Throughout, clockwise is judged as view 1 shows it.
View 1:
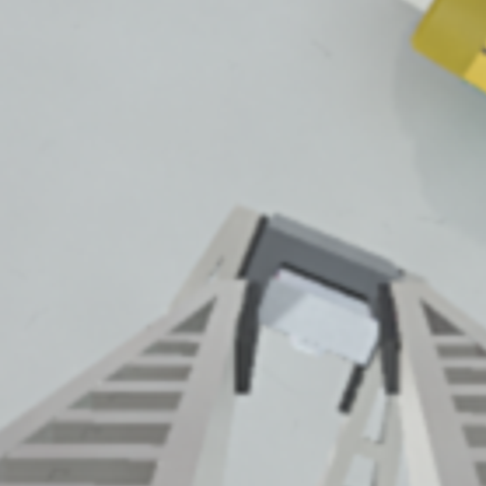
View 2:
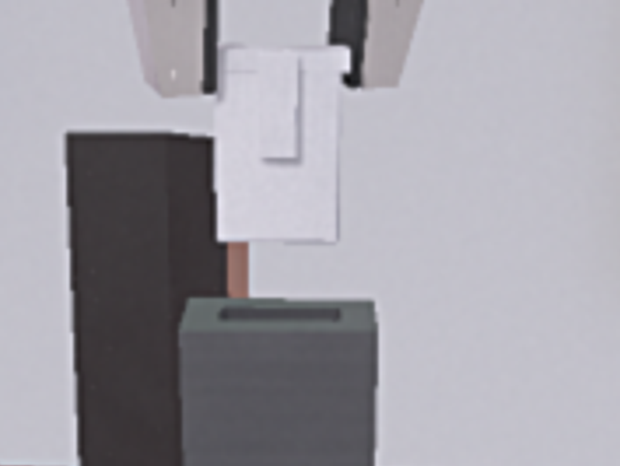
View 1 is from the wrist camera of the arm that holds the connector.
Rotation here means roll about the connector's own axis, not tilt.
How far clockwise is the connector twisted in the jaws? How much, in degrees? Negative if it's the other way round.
22
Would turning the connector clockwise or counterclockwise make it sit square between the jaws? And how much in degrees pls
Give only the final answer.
Counterclockwise, 22 deg
